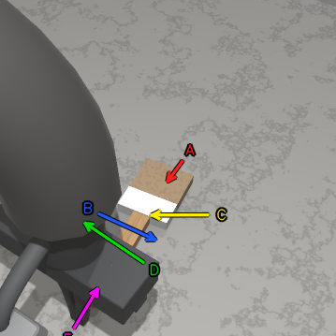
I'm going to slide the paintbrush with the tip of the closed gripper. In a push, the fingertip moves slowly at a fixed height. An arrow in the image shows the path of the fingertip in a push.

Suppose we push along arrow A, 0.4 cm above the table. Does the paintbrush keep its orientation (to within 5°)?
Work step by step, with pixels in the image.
The push goes from (182, 161) to (167, 181).
In the image, it goes mostly down.
The center of mass is at (142, 215).
The push's line passes through the center of mass.
Pushing down, through the center of mass, slides it with almost no turn.
Answer: Yes
